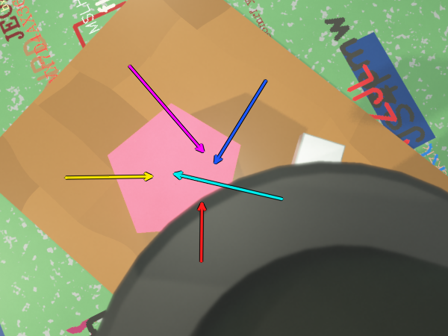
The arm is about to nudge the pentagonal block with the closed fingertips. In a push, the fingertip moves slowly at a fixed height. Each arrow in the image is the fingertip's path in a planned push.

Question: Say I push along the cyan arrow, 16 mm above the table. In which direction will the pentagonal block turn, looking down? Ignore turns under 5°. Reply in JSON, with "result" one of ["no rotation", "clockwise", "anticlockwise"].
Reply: {"result": "no rotation"}
